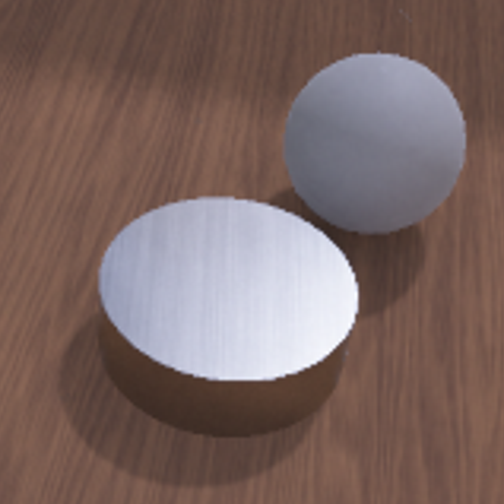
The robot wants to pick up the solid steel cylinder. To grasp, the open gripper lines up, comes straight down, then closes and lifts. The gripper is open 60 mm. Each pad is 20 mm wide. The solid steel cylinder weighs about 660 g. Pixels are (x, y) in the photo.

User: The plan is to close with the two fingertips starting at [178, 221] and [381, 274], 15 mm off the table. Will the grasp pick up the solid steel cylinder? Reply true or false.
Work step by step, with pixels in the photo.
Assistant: Way in: a finger hits the solid steel cylinder at [164, 221].
Answer: false
